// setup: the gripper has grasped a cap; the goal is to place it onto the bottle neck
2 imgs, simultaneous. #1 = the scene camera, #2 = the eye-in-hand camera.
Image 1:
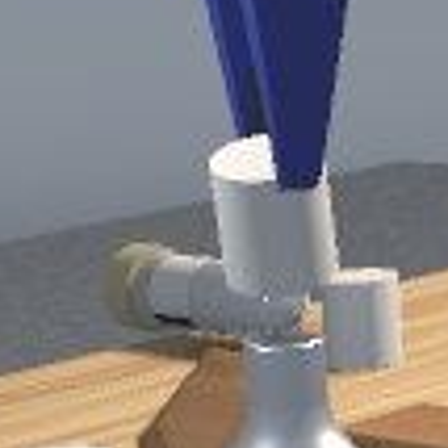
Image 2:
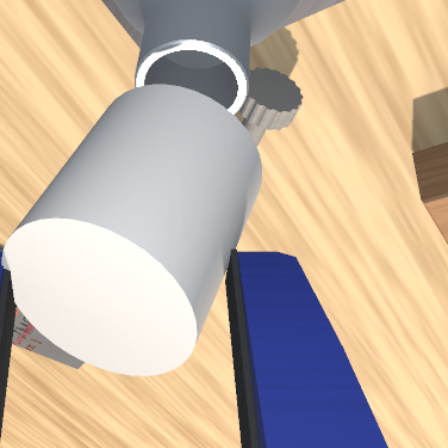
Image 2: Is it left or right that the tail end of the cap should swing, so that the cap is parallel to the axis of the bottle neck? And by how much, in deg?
15.3 degrees right
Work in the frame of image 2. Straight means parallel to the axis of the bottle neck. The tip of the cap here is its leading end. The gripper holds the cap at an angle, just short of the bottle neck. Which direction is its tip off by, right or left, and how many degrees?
Right, 15.3 degrees
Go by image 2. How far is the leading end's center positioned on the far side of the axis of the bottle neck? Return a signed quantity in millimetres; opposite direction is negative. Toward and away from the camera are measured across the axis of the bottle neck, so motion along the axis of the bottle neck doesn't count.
0.6
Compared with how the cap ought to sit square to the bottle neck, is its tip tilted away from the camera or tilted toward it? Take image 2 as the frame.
Away from the camera
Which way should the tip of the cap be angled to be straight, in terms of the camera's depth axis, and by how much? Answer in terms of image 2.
Toward the camera, 5.9°
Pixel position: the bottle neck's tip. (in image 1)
(283,339)
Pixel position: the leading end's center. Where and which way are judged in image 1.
(282,273)
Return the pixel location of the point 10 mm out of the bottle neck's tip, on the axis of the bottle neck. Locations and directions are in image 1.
(279,288)
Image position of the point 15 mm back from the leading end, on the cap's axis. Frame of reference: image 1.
(272,203)
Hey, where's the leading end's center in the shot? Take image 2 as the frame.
(178,156)
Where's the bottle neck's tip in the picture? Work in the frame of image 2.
(190,87)
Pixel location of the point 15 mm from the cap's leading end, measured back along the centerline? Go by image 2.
(132,236)
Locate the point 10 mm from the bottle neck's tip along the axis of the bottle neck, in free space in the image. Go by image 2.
(184,138)
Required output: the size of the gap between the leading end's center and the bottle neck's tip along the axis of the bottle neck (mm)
12.8
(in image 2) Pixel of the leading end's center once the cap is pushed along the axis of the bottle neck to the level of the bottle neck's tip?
(186,90)
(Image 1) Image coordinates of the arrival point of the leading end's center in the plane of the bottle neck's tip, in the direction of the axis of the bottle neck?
(286,339)
